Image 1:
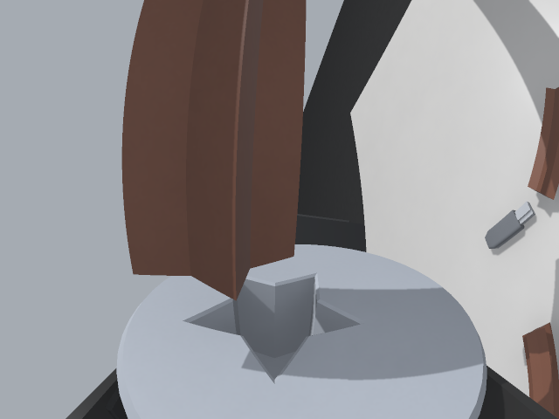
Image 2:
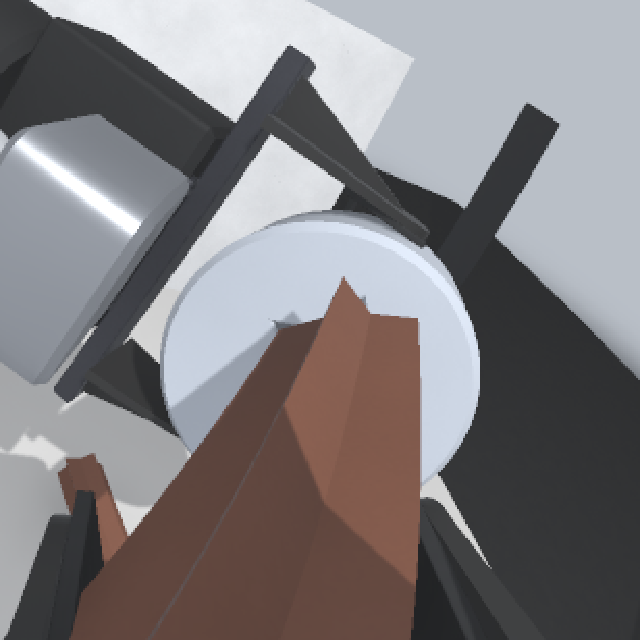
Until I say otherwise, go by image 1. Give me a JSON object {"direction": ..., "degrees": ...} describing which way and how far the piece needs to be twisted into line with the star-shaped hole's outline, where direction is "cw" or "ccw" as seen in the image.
{"direction": "cw", "degrees": 25.2}
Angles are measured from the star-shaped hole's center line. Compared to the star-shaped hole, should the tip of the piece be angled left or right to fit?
Right.
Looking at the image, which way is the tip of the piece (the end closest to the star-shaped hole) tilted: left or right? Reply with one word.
left
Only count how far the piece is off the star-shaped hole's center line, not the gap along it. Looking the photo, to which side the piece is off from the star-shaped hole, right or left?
Left
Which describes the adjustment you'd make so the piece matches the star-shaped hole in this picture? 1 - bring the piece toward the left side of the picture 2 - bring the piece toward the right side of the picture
2
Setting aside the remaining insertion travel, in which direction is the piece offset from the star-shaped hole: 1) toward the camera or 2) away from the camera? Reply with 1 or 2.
1
